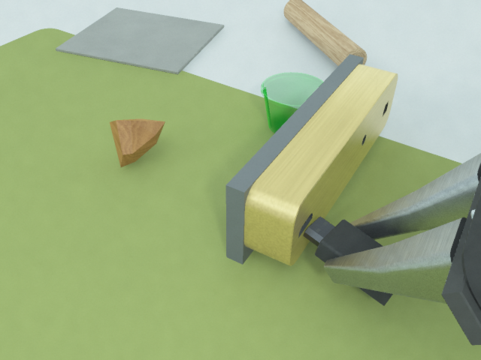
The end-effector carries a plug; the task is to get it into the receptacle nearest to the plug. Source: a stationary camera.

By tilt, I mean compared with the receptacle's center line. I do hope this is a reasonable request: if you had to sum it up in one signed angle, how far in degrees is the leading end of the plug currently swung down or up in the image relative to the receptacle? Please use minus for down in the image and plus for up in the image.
+14°

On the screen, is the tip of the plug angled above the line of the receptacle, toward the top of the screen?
Yes

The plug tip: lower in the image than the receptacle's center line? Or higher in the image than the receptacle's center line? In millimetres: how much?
higher, 0.9 mm

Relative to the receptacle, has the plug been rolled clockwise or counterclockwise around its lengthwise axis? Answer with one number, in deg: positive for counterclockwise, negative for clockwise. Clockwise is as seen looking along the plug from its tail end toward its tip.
-3

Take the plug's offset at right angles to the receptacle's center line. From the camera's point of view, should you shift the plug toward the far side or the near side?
The near side

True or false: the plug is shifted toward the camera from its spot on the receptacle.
False
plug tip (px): (312, 224)
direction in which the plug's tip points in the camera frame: [-0.75, -0.55, 0.37]
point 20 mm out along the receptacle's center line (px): (348, 241)
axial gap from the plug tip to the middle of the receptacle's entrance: 1.8 mm
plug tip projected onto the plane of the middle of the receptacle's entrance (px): (308, 223)
